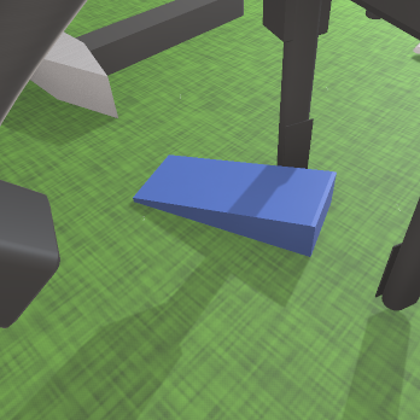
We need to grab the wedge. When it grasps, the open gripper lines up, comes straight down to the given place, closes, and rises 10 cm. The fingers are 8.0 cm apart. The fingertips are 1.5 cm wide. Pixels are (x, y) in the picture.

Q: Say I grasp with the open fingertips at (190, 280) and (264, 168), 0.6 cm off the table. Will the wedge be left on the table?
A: No
